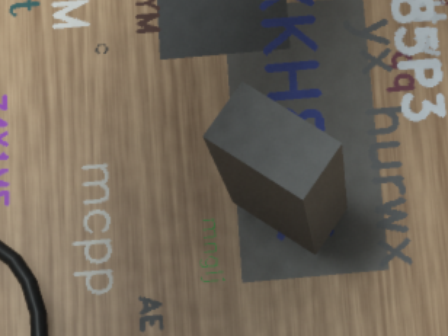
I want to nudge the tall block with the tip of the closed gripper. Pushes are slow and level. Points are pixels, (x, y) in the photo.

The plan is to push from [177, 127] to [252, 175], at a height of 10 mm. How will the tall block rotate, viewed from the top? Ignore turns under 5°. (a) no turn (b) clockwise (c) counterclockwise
a
